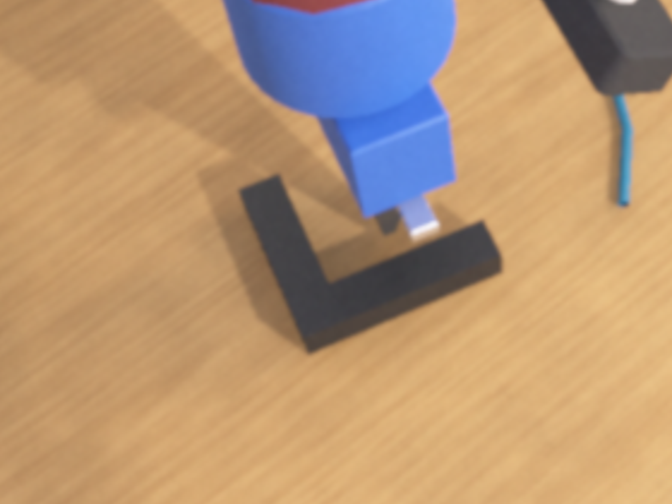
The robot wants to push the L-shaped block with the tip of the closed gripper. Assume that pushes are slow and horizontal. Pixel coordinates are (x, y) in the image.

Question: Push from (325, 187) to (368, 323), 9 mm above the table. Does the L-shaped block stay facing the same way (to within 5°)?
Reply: Yes.
